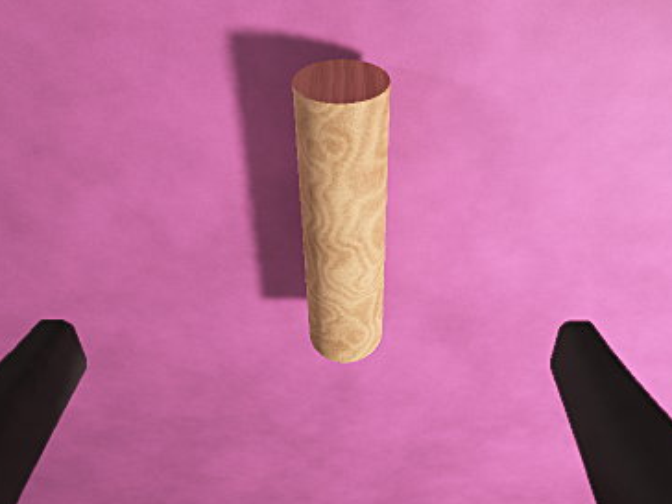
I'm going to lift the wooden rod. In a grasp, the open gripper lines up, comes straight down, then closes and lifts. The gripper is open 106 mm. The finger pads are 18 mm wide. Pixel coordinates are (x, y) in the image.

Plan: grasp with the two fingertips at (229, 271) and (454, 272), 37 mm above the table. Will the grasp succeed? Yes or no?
No
